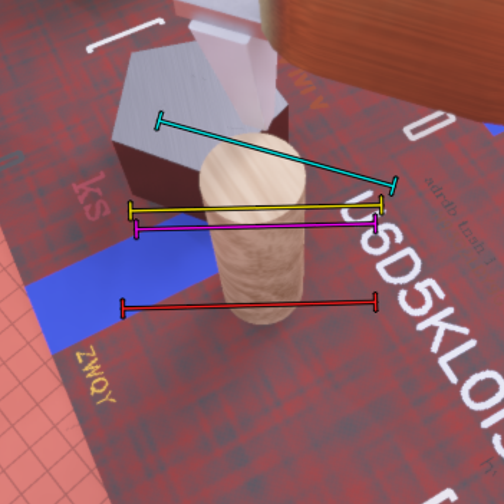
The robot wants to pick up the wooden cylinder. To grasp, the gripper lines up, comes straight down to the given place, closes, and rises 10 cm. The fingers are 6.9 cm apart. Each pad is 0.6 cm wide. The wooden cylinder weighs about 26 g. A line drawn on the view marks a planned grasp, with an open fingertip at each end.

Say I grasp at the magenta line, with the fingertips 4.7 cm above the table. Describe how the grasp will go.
It's held firmly, and lifts cleanly.
